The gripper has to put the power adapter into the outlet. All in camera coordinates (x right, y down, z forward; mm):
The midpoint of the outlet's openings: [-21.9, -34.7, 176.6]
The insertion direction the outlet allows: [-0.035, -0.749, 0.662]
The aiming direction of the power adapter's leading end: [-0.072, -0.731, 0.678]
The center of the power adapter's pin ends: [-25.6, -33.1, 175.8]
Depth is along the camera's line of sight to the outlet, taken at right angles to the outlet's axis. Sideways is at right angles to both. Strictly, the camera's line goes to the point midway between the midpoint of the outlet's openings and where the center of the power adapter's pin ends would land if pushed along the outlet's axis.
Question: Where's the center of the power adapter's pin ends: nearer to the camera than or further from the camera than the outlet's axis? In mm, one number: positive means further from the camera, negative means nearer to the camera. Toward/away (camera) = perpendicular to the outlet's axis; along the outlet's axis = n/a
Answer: 1.1

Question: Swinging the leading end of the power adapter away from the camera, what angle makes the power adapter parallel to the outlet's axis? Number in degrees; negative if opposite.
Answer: -2

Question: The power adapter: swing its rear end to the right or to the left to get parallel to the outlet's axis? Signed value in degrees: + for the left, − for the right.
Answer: 2

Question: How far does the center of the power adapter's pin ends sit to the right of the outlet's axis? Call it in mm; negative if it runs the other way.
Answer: -3.6
